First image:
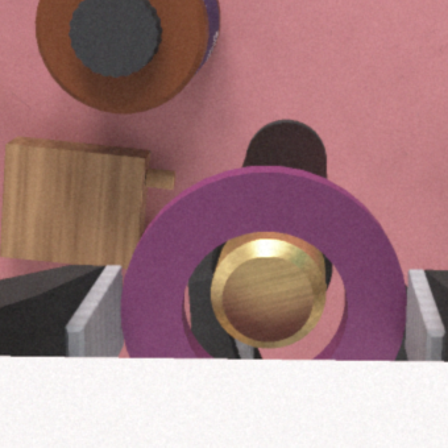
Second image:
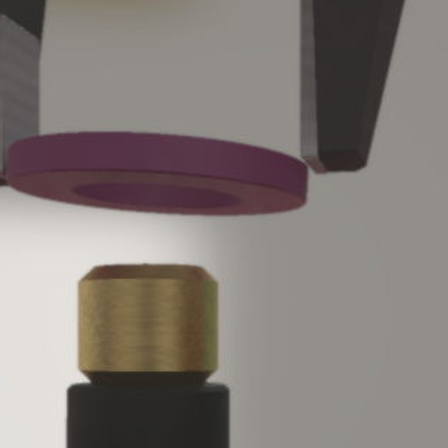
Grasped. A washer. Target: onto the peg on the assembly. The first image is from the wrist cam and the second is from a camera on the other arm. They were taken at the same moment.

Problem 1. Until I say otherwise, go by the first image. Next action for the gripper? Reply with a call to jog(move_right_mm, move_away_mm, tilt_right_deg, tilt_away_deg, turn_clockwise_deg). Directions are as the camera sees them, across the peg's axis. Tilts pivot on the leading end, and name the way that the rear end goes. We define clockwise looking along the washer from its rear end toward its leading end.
jog(0.4, 3.8, -3, 1, 0)
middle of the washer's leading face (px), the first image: [265, 299]
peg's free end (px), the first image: [267, 299]
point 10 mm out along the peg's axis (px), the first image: [264, 325]
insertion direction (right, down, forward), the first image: [-0.01, -0.19, 0.98]
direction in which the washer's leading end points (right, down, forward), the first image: [-0.07, -0.18, 0.98]
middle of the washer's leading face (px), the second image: [157, 196]
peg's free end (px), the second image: [148, 267]
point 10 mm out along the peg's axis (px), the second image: [148, 190]
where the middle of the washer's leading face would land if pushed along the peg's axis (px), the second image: [157, 269]
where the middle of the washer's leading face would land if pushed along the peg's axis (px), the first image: [268, 276]
